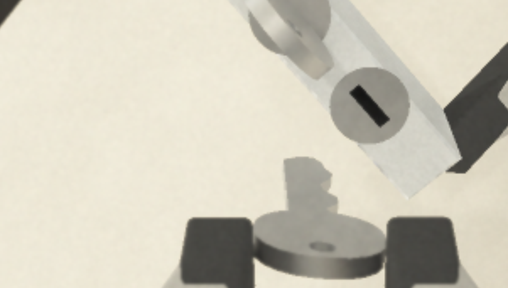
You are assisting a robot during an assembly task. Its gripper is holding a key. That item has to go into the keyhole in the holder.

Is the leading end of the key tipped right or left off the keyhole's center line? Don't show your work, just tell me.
Left
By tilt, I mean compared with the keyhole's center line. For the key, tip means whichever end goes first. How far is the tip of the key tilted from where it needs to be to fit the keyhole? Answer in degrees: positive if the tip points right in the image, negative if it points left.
-3.5°
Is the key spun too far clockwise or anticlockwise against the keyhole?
anticlockwise
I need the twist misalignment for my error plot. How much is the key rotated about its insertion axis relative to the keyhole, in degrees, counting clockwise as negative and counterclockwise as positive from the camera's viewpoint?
42.9°
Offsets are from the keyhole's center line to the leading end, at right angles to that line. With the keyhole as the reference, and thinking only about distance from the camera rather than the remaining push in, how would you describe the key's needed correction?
Closer to the camera
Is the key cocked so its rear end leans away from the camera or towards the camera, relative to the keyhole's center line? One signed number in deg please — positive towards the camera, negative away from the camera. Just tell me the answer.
2.6
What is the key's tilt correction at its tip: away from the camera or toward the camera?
The tip needs 2.6° toward the camera.
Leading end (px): (305, 162)
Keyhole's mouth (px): (369, 106)
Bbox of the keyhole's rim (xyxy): [348, 83, 390, 127]
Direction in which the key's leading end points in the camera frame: [-0.06, -0.30, 0.95]
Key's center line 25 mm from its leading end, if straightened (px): (303, 213)
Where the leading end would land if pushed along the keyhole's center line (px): (305, 161)
